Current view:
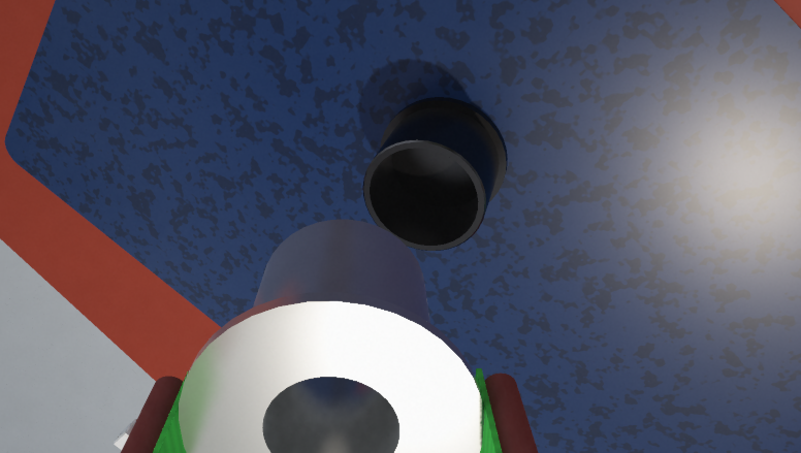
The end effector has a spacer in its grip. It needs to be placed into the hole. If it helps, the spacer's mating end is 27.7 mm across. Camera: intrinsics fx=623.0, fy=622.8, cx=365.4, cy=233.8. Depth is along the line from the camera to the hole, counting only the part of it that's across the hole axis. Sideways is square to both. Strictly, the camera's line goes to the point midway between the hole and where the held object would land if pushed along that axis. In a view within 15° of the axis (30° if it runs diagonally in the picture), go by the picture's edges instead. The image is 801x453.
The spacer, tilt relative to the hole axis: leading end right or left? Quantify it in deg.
left, 13°
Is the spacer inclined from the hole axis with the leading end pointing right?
no
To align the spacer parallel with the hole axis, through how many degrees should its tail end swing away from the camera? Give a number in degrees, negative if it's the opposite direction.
15
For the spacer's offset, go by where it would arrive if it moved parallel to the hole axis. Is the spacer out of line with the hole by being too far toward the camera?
Yes
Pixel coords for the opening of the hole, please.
[422, 199]
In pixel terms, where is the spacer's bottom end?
[343, 293]
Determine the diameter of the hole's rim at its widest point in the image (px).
111 px
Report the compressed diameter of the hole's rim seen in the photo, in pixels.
93 px
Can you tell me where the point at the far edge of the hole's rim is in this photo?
[401, 238]
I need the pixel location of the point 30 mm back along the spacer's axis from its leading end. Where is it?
[332, 416]
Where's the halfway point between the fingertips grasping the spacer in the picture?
[335, 397]
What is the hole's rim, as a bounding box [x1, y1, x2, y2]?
[369, 148, 477, 245]
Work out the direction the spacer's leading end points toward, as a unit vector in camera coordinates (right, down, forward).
[0.01, -0.43, 0.90]
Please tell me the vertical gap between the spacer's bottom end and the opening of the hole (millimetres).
59.0 mm
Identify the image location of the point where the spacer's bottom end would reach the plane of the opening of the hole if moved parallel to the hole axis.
[426, 147]
